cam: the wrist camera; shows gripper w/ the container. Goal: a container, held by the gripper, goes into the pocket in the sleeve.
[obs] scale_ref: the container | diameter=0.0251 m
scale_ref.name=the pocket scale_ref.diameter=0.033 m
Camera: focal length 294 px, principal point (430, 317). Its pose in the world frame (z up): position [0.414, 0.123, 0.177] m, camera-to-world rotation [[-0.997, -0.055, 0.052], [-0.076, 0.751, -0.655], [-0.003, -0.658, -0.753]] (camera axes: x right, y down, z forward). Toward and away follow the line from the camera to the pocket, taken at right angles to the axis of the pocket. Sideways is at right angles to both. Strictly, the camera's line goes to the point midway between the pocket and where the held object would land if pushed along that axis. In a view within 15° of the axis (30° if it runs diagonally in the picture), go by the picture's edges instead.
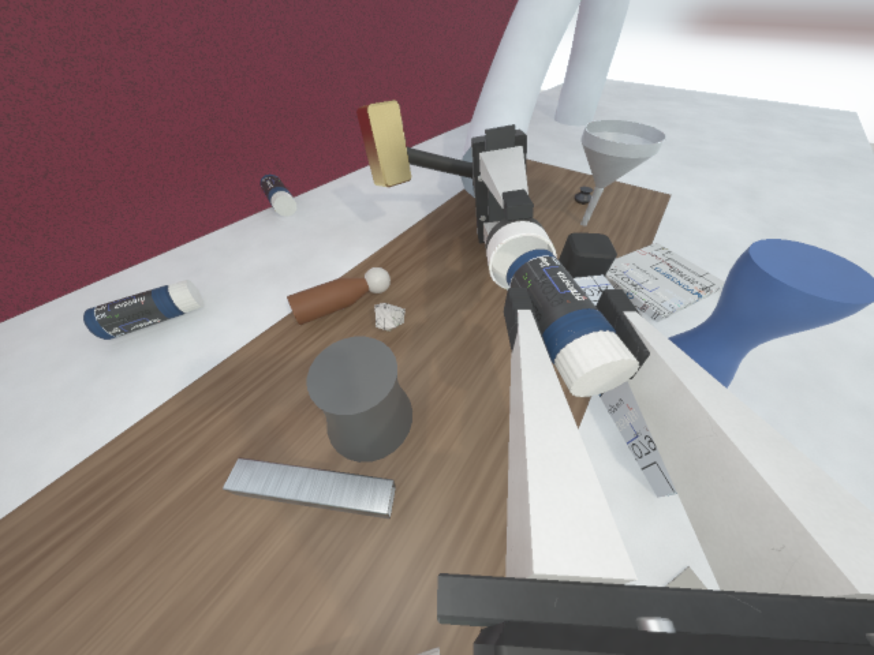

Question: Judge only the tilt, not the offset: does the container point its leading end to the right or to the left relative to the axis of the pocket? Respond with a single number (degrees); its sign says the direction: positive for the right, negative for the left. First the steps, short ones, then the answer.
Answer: Leading end at (529, 268)
50 mm back along its center line: (582, 347)
If it were straight, that would be at (554, 337)
The difference has a component of 24.4 px to the right
At about 2.91 px/mm, that's 24.4 / 2.91 = 8.4 mm
Its rear end leans asin(8.4 / 50) = 10° that way, so its leading end points to the left
=> -10

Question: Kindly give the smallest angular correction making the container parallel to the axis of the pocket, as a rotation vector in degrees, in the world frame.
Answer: [7, 2, -14]

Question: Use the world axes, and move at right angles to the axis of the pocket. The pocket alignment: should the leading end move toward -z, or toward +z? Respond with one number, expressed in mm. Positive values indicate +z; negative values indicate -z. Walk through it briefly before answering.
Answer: Move to the right ≈ -2.6 mm, along [-0.89, -0.08, 0.46]
Move away from the viewer ≈ 5.3 mm, along [-0.46, 0.14, -0.87]
z: -2.6 × 0.46 + 5.3 × -0.87 = -5.8 mm
=> -5.8

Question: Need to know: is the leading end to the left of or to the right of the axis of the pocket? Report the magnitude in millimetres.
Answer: 2.6 mm right

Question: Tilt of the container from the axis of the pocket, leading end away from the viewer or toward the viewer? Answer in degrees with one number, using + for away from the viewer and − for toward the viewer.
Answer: -13

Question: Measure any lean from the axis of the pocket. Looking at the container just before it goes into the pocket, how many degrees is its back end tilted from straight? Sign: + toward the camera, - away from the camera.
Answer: -13°

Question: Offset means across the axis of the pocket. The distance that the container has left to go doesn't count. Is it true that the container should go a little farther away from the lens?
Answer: Yes

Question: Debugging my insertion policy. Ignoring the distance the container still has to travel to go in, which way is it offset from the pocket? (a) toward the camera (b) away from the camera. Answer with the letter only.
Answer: a

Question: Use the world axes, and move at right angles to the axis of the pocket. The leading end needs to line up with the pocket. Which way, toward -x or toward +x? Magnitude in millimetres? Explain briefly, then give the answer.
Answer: Move to the right ≈ -2.6 mm, along [-0.89, -0.08, 0.46]
Move away from the viewer ≈ 5.3 mm, along [-0.46, 0.14, -0.87]
x: -2.6 × -0.89 + 5.3 × -0.46 = -0.1 mm
=> 0.1 mm -x
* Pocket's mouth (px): (522, 264)
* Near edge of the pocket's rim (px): (513, 238)
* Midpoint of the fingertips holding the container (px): (560, 301)
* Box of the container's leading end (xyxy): [508, 250, 549, 284]
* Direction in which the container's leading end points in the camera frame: [-0.18, -0.72, 0.68]
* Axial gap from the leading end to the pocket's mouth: 14.4 mm
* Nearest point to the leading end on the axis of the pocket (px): (526, 278)
